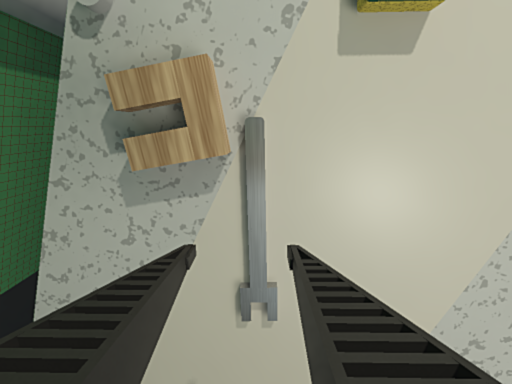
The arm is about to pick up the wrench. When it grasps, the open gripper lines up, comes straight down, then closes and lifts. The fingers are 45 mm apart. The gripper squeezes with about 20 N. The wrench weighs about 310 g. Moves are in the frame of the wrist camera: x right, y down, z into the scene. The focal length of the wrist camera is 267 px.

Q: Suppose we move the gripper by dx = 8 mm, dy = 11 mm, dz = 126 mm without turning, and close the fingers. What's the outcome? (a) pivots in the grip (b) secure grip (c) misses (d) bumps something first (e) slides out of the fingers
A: b
